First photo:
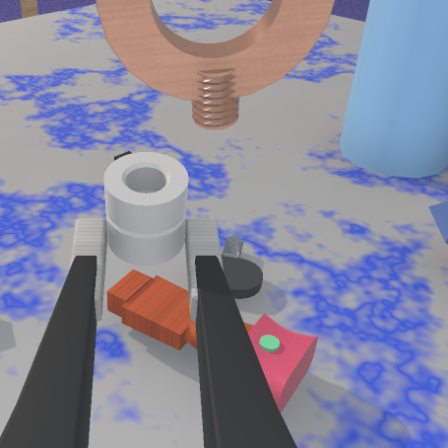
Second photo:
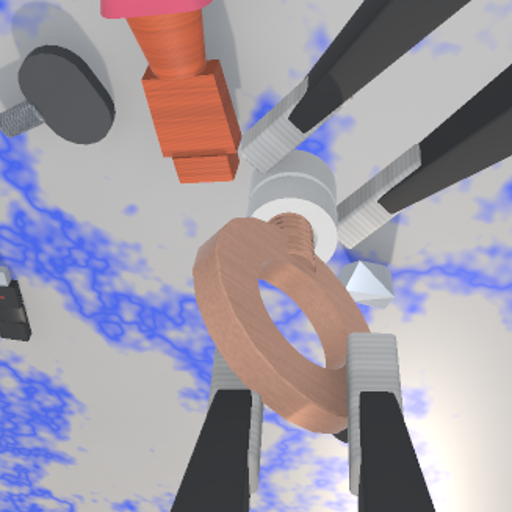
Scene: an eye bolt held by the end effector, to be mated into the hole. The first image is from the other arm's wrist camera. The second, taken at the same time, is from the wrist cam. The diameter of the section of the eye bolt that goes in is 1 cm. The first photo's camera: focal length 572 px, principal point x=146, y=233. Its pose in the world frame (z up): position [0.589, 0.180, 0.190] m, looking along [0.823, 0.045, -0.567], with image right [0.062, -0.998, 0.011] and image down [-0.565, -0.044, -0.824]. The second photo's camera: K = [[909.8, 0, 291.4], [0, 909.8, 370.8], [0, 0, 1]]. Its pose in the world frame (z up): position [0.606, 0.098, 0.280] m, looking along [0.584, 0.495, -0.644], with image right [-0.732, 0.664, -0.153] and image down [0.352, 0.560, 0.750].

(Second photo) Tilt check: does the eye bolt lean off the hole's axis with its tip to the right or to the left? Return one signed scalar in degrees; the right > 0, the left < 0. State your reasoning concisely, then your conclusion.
Tip at x=288, y=231
30 mm back along its center line: x=294, y=335
If it were straight, that would be at x=283, y=327
The difference has a component of 10.8 px to the right
At about 5.68 px/mm, that's 10.8 / 5.68 = 1.9 mm
Its back end leans asin(1.9 / 30) = 4° that way, so its tip points to the left
Answer: -4
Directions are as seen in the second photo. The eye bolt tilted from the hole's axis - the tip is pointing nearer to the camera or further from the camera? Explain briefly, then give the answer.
If it were straight, the eye bolt would be seen about 34° from end-on
It's seen about 38° from end-on
Its back end leans 38 - 34 = 4° further from the camera, so its tip points nearer to the camera
Answer: Nearer
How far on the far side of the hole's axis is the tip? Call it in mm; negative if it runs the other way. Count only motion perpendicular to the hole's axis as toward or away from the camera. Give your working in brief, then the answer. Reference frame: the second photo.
The second photo: tip at x=288, y=231, hole at x=290, y=238
The first photo: tip at x=215, y=117, hole at x=146, y=177
Let g be the gap along the axis, d the offset away from the second photo's camera, and s the offset to the right in the second photo
s ≈ -0.6 mm
In the second photo it looks -1.4 mm out along the axis: 0.56 g + 0.83 d = -1.4
In the first photo it looks 12.4 mm out along the axis: 0.78 g + 0.46 d - 0.42 s = 12.4
Solving: g = 27.5 mm, d = -20.3 mm
Answer: -20.3
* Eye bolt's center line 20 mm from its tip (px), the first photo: x=215, y=25
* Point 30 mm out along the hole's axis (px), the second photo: x=287, y=318
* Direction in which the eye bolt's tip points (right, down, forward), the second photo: [-0.04, -0.72, 0.69]
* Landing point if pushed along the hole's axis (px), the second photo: x=291, y=160
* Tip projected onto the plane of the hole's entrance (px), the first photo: x=205, y=215
